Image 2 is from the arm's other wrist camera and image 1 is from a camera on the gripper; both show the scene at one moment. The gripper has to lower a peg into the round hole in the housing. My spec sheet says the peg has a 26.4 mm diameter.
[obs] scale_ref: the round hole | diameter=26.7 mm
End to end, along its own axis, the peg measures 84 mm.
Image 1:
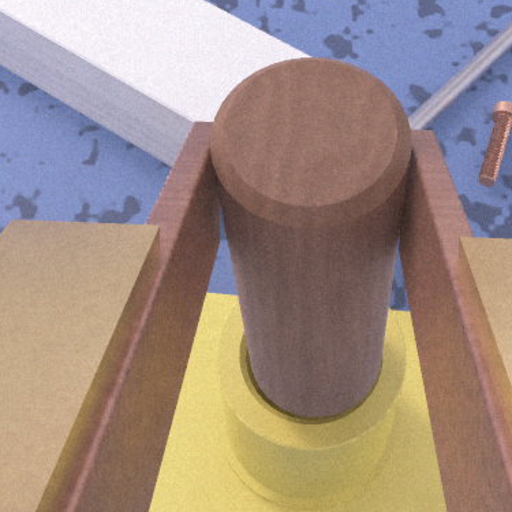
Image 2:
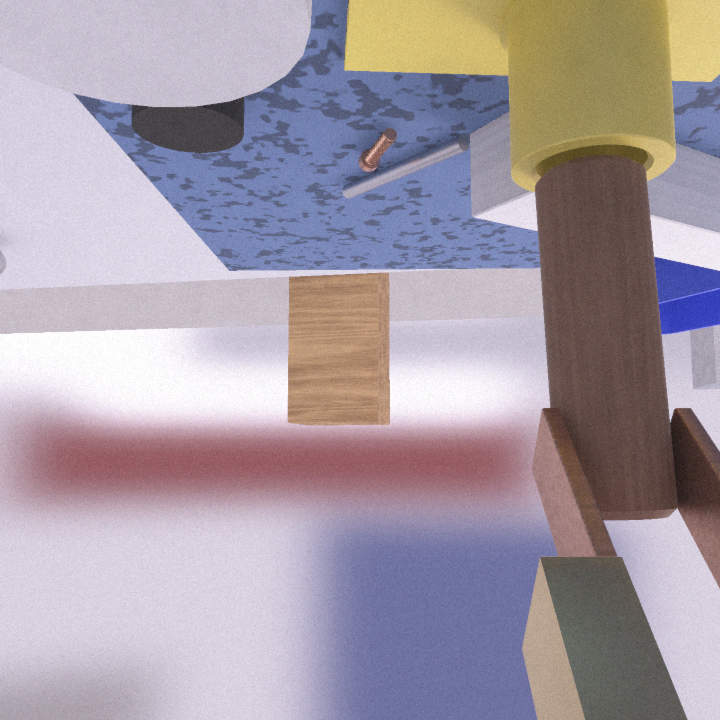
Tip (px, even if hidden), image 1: (315, 355)
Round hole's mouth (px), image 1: (311, 353)
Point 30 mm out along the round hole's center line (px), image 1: (314, 290)
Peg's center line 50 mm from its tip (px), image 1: (313, 245)
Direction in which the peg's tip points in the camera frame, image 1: [0.02, 0.53, 0.85]
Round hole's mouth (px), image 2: (590, 169)
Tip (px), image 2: (588, 174)
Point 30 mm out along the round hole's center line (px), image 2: (595, 286)
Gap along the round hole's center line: 2 mm
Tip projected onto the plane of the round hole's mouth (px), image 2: (588, 167)
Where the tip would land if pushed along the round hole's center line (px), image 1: (315, 358)
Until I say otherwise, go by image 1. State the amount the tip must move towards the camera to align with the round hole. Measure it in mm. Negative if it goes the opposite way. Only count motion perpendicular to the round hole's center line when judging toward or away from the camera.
-1
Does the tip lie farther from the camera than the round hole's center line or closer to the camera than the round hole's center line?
Closer
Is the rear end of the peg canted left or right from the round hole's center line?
Left
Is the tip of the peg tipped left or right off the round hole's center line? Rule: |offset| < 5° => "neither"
neither
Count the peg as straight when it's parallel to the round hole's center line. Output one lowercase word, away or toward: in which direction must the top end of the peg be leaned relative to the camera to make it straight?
away
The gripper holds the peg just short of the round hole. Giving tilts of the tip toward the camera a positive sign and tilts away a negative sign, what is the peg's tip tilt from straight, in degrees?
-1.6°
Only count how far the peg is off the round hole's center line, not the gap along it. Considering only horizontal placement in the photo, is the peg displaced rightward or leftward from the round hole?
It's displaced rightward.
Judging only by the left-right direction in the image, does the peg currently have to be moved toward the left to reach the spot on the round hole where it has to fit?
Yes
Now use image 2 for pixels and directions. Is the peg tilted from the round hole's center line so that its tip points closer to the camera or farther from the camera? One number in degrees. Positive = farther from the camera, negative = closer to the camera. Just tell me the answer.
0.9
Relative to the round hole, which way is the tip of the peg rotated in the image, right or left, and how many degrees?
Left, 2.2 degrees
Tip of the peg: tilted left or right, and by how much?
Left by 2.2°
